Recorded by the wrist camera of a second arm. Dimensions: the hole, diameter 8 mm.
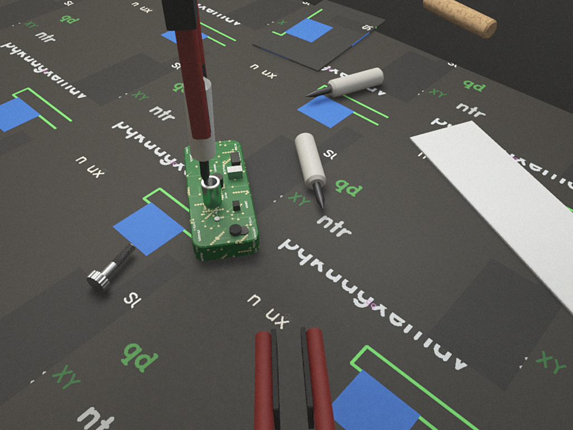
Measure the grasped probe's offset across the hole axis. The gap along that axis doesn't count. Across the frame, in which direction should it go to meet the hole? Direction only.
right
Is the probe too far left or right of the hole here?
left
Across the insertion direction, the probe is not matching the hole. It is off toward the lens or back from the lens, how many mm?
Toward the lens, 2 mm.
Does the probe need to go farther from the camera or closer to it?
Farther from the camera, by 2 mm.
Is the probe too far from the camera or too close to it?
Too close to the camera, by 2 mm.
